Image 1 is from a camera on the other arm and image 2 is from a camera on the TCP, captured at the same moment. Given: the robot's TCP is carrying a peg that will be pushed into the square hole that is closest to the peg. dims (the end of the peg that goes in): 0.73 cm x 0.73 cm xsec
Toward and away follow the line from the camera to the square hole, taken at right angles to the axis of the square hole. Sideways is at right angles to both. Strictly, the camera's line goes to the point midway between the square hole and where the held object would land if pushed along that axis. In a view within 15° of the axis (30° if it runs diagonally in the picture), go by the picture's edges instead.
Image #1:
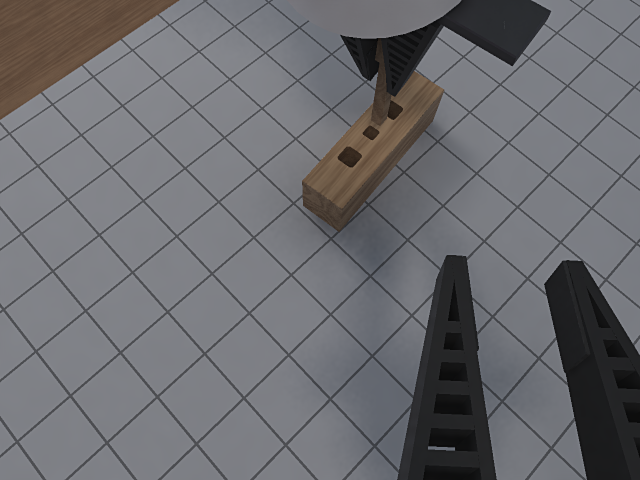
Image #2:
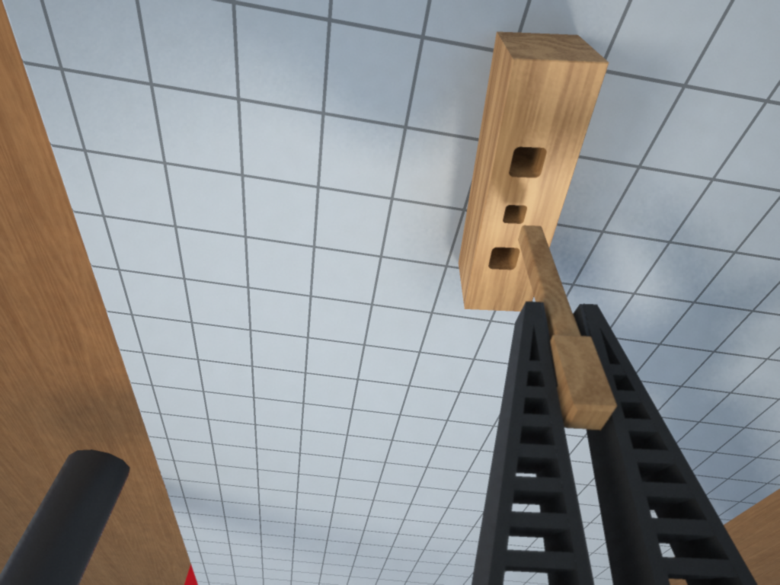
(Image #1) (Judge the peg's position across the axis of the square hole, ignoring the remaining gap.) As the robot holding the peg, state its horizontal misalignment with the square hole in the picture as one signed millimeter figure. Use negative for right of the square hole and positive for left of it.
-2.9 mm
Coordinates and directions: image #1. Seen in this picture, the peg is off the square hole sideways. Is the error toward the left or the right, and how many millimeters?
Toward the right, 2.9 mm
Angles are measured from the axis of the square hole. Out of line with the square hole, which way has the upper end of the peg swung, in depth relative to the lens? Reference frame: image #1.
Toward the lens
